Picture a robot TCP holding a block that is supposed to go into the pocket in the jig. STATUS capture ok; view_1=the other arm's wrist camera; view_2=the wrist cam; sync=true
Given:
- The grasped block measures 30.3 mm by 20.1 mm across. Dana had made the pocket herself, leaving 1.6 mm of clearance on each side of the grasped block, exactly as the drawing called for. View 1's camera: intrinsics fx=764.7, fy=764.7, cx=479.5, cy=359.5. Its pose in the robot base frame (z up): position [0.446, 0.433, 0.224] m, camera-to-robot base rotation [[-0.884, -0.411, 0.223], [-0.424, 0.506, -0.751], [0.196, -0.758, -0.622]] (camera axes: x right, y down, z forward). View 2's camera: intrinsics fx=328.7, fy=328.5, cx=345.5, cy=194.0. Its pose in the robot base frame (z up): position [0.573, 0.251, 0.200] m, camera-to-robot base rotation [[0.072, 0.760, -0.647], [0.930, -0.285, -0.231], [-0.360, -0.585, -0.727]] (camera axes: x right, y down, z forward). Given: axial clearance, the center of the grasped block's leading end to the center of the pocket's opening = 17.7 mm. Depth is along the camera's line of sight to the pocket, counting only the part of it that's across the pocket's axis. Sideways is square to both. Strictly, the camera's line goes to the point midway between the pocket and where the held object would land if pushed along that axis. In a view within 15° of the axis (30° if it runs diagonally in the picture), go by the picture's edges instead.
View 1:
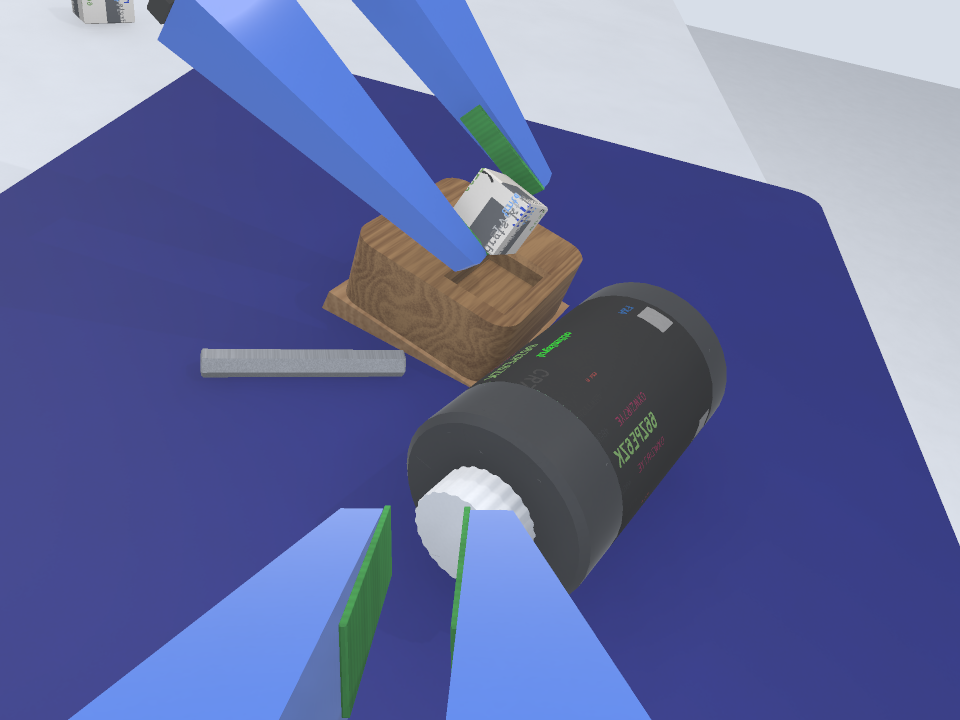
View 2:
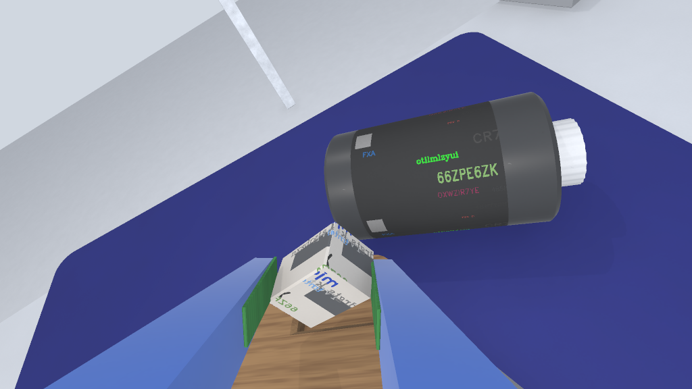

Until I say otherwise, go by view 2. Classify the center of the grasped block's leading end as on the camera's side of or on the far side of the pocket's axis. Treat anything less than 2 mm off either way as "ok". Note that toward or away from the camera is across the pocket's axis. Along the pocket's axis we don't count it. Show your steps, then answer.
View 2: leading end at [343, 290], pocket at [333, 298]
View 1: leading end at [481, 237], pocket at [499, 274]
Let g be the gap along the axis, d the offset away from view 2's camera, and s the offset to the right in view 2
s ≈ 5.0 mm
In view 2 it looks -0.3 mm out along the axis: 0.6 g + 0.8 d - 0.02 s = -0.3
In view 1 it looks -10.8 mm across the axis (right is positive): 0.94 d + 0.34 s = -10.8
Solving: g = 17.4 mm, d = -13.3 mm
So: camera's side
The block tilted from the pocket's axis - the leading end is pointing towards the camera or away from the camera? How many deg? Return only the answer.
22° towards
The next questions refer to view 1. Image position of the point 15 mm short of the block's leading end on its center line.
[507, 202]
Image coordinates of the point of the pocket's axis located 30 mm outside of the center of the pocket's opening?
[527, 208]
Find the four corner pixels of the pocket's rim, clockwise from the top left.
[451, 276], [495, 242], [545, 273], [504, 310]
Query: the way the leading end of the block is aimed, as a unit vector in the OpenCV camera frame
[-0.59, 0.75, 0.29]
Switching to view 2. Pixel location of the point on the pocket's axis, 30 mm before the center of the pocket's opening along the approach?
[302, 260]
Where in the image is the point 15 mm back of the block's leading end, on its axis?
[313, 269]
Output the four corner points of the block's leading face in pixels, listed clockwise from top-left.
[322, 284], [373, 254], [370, 298], [313, 326]
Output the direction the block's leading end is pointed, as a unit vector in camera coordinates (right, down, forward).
[0.72, 0.60, 0.36]
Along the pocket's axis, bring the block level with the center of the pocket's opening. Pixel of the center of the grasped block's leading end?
[359, 312]
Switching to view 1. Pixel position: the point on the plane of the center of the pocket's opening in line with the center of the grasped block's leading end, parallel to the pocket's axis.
[466, 276]
